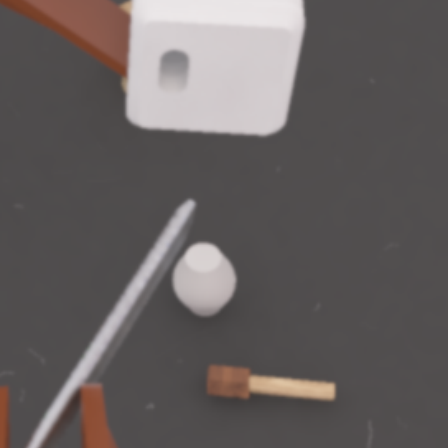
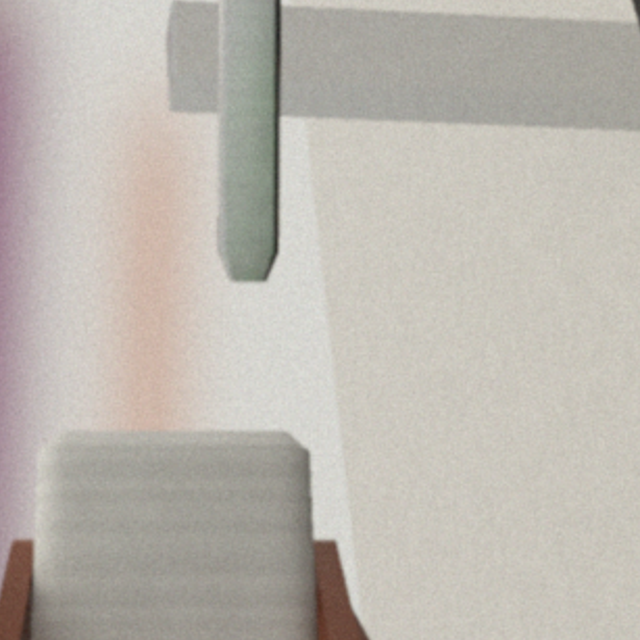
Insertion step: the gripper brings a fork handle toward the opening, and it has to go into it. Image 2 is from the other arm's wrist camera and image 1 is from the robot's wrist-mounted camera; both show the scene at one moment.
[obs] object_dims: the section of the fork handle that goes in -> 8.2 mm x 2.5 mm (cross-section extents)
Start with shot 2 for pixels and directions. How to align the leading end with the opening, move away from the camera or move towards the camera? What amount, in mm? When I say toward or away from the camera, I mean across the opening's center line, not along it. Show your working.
Shot 2: leading end at x=248, y=281, opening at x=162, y=443
Shot 1: leading end at x=190, y=209, opening at x=173, y=71
Let g be the gap along the axis, d the offset away from shot 2's camera, and s the offset to the right in shot 2
s ≈ 11.1 mm
In shot 2 it looks 20.9 mm out along the axis: 0.96 g - 0.27 d + 0.01 s = 20.9
In shot 1 it looks 3.5 mm across the axis (right is positive): 1.0 d - 0.07 s = 3.5
Solving: g = 22.9 mm, d = 4.3 mm
So: 4.3 mm towards

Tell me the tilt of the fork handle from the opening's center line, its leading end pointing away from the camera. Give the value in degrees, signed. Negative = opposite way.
25

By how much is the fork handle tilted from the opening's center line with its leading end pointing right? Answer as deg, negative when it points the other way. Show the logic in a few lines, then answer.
Leading end at x=248, y=281
30 mm back along its center line: x=249, y=52
If it were straight, that would be at x=243, y=81
The difference has a component of 4.0 px right
At about 7.39 px/mm, that's 4.0 / 7.39 = 0.5 mm
Its back end leans asin(0.5 / 30) = 1° that way, so its leading end points left
So: -1

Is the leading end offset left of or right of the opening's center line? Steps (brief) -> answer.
Leading end at x=248, y=281, opening at x=162, y=443
Gap along the axis ≈ 22.8 mm
Pushed straight in, it lands at x=252, y=452
Its miss has a component of 89.9 px right
Scale that way ≈ 8.13 px/mm
Offset = 89.9 / 8.13 = 11.1 mm
So: right
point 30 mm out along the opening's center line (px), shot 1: x=171, y=199
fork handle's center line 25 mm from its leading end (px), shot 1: x=124, y=314
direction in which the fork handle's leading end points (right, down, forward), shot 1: [0.49, -0.62, 0.61]
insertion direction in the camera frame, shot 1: [0.08, -0.71, 0.70]
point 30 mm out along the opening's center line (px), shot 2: x=162, y=218
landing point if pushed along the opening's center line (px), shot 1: x=191, y=115

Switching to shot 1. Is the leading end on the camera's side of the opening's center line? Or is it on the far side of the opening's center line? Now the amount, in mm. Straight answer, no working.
11.4 mm to the far side
